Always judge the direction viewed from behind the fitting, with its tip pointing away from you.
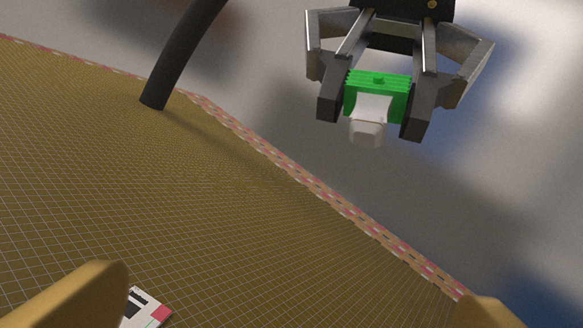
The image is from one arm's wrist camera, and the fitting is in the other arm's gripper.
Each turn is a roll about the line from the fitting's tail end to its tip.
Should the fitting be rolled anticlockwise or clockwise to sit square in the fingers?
anticlockwise
